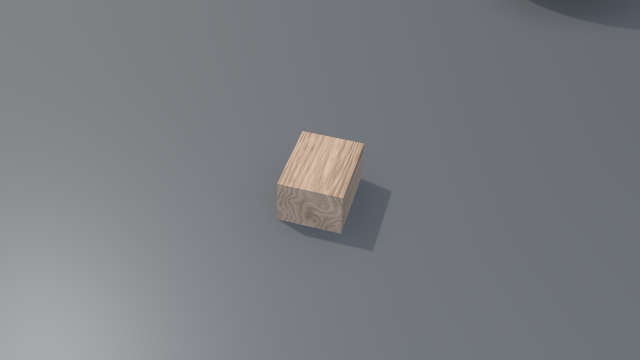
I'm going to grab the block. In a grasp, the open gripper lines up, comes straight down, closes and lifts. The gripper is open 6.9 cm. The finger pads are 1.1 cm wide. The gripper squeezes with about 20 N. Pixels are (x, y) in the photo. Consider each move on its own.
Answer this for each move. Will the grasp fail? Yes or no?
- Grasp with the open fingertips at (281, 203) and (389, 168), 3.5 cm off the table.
Yes
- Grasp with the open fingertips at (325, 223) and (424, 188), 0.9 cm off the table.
Yes
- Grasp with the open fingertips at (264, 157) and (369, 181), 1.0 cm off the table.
No
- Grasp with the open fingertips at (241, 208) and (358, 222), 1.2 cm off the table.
Yes
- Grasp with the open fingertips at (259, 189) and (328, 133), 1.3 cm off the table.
Yes
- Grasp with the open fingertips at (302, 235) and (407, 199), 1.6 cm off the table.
Yes
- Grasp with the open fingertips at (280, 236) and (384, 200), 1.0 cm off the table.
Yes
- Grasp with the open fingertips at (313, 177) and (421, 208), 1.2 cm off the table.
Yes
